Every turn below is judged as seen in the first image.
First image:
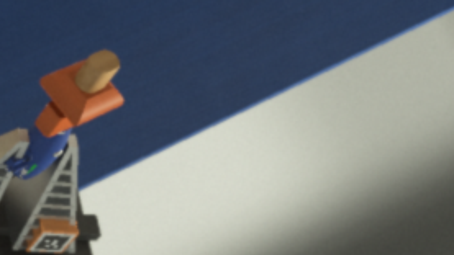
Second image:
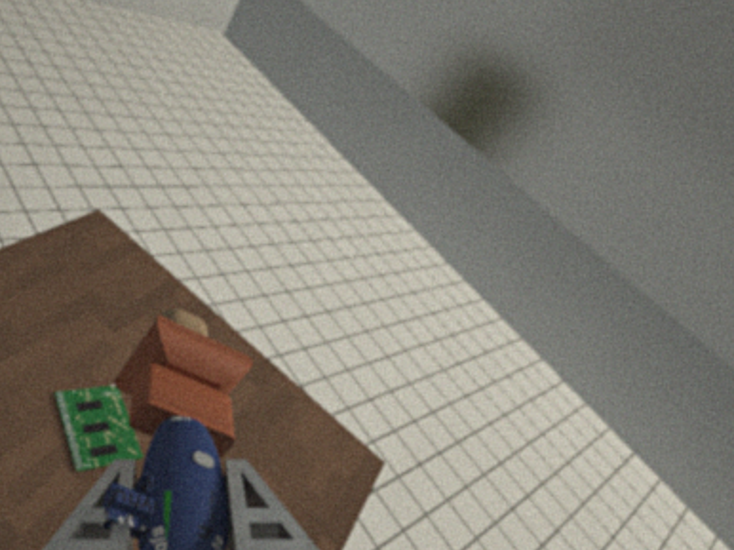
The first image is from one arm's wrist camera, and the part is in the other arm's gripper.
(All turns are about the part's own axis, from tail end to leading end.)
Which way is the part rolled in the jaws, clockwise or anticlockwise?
Anticlockwise
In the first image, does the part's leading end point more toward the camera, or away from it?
Toward
